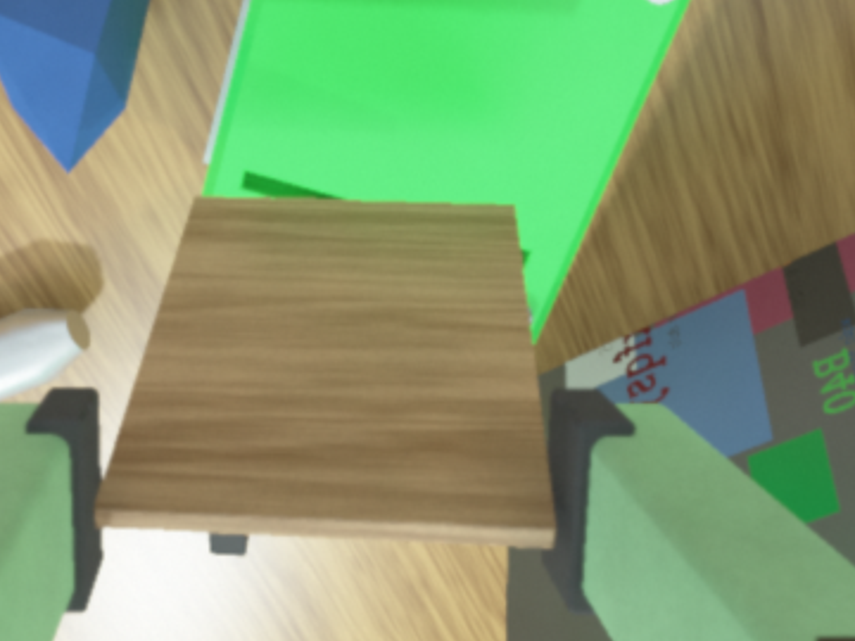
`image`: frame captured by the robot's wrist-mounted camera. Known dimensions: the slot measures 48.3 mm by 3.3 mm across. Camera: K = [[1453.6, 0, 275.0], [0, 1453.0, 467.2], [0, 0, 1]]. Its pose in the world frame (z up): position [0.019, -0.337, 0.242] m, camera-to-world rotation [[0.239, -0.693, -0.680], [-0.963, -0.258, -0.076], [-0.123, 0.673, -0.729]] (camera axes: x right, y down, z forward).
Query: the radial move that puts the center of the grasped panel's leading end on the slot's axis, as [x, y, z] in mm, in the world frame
[-9.6, -7.3, 0.7]
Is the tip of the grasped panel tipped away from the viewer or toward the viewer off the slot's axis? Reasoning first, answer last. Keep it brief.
If it were straight, the grasped panel would be seen about 28° from end-on
It's seen about 24° from end-on
Its back end leans 28 - 24 = 4° toward the viewer, so its tip points away from the viewer
Answer: Away
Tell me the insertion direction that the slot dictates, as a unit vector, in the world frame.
[-0.08, 0.00, -1.00]
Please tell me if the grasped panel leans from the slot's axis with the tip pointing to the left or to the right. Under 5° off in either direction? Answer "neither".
neither
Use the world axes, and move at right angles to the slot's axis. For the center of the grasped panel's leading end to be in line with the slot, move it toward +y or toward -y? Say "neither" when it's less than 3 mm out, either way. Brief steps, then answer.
Move to the right ≈ 5.3 mm, along [0.19, -0.98, -0.01]
Move away from the viewer ≈ 10.8 mm, along [-0.98, -0.19, 0.08]
y: 5.3 × -0.98 + 10.8 × -0.19 = -7.2 mm
Answer: -y
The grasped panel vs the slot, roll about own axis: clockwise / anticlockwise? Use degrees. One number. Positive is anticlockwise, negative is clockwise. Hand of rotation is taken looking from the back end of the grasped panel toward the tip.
15
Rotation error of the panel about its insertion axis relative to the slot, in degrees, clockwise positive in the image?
-15
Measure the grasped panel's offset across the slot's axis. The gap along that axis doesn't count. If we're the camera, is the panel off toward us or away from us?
toward us
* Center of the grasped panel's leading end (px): x=353, y=207
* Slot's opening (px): x=386, y=220
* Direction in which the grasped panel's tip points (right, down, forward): [0.09, -0.56, 0.83]
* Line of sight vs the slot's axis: 29°
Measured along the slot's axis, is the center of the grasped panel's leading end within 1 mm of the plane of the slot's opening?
No
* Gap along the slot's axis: 16.8 mm
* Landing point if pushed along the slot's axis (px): x=360, y=156
